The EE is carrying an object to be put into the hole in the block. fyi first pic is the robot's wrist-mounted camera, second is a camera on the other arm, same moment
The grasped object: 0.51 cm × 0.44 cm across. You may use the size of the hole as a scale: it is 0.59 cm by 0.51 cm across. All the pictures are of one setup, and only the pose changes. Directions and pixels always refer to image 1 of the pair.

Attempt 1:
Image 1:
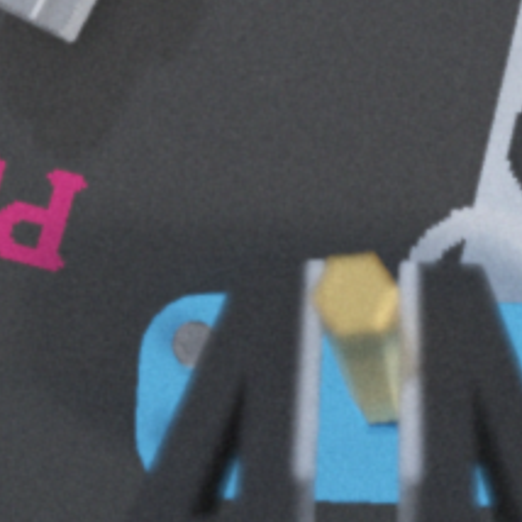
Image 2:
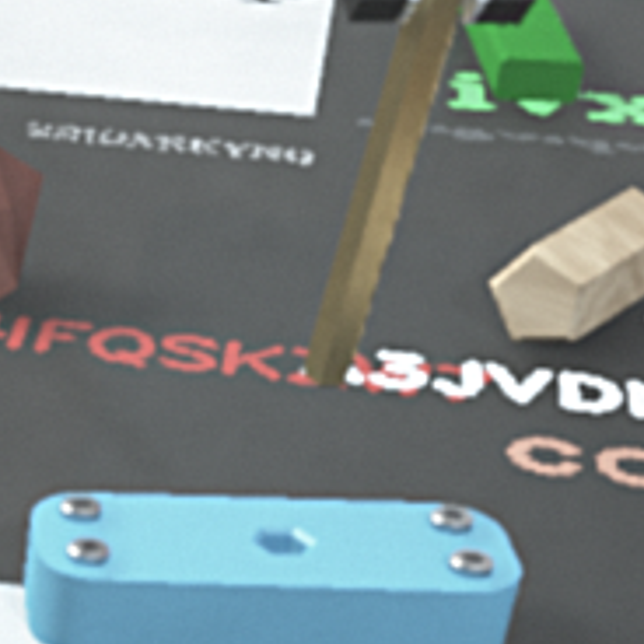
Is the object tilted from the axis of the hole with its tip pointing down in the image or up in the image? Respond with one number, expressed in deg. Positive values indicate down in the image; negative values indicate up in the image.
+10
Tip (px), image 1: (380, 395)
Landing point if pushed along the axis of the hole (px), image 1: (378, 382)
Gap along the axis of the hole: 20.6 mm

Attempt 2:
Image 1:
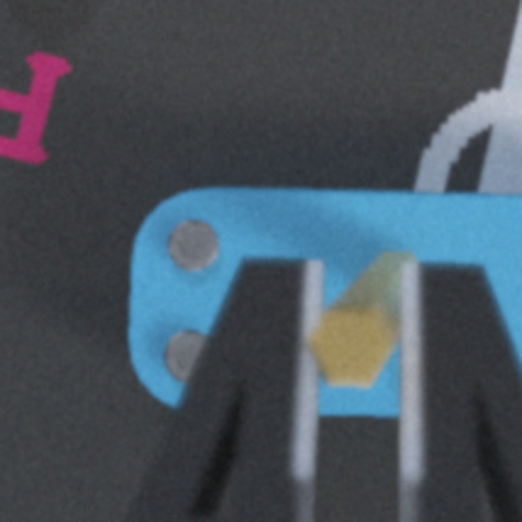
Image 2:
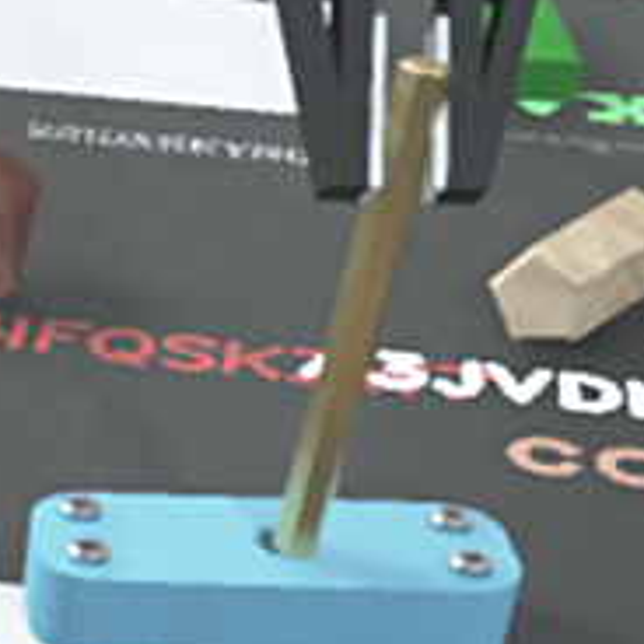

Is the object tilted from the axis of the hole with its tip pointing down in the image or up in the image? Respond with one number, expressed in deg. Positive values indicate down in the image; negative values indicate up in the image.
0
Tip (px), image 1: (397, 276)
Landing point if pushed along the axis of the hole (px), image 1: (397, 275)
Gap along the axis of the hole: 0.3 mm

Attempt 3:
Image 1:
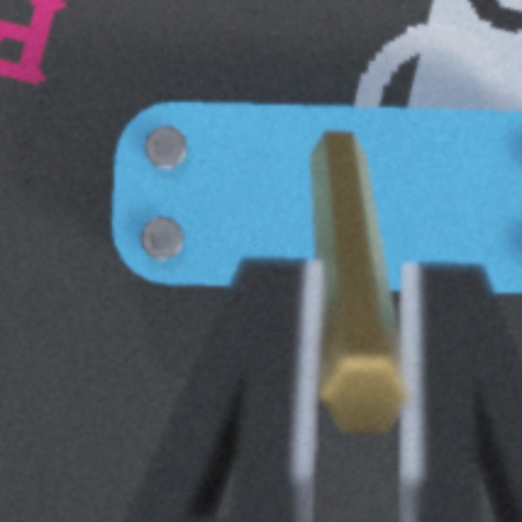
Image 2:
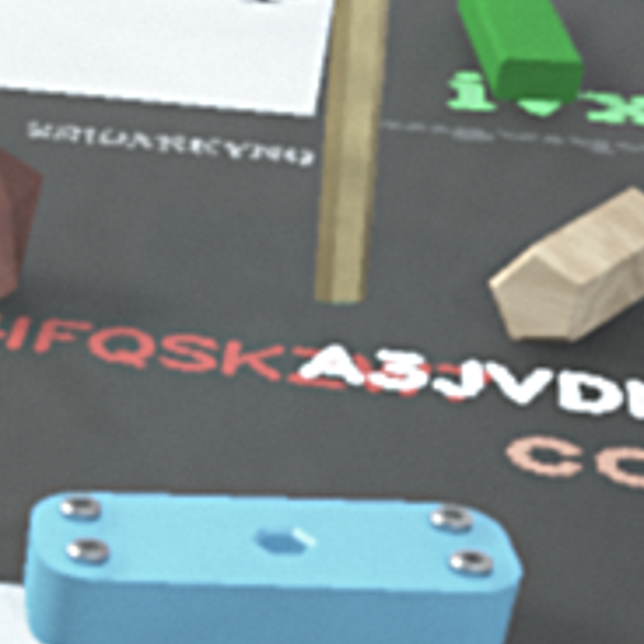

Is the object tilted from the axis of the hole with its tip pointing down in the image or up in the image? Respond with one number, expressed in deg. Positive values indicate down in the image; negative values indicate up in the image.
-15
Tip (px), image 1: (337, 154)
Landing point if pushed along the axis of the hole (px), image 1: (342, 152)
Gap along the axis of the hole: 30.0 mm

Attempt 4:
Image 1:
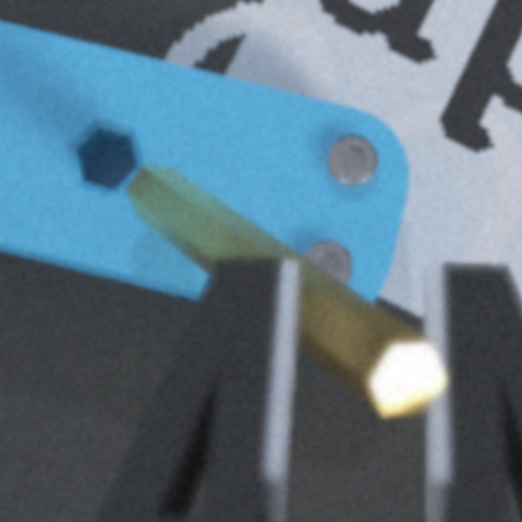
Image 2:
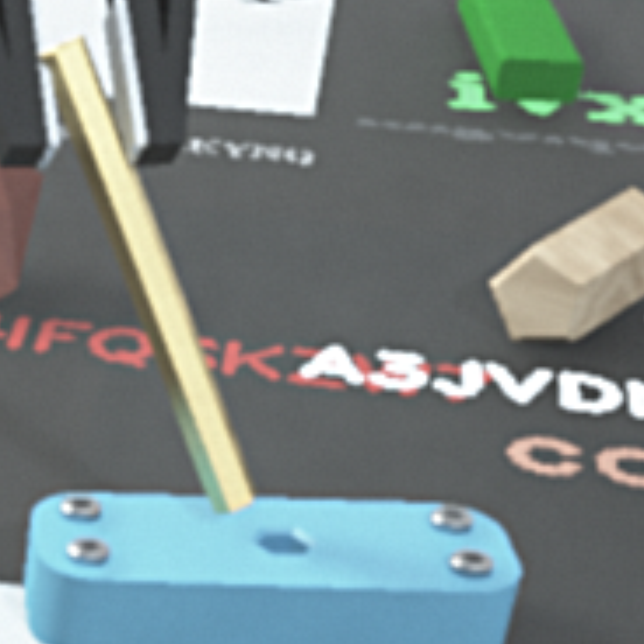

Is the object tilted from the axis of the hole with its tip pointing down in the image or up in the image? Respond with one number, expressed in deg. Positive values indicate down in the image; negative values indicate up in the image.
-19
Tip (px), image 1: (152, 190)
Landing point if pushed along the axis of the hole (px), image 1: (155, 195)
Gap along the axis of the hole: 2.9 mm
